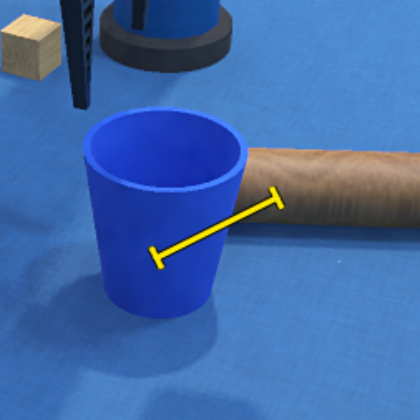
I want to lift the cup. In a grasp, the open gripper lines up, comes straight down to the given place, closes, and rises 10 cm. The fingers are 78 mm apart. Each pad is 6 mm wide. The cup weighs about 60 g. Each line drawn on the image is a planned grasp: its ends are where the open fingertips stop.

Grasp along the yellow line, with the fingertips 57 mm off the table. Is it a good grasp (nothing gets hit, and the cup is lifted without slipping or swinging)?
No
